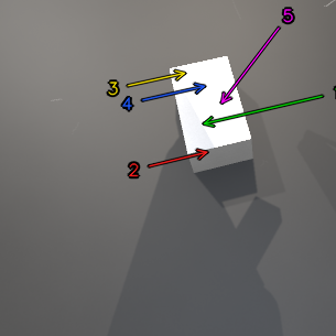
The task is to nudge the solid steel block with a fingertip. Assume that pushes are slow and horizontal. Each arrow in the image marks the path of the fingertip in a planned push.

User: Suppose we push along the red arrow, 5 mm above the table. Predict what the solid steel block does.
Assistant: It slides, and turns counterclockwise by about 30° (seen from above).
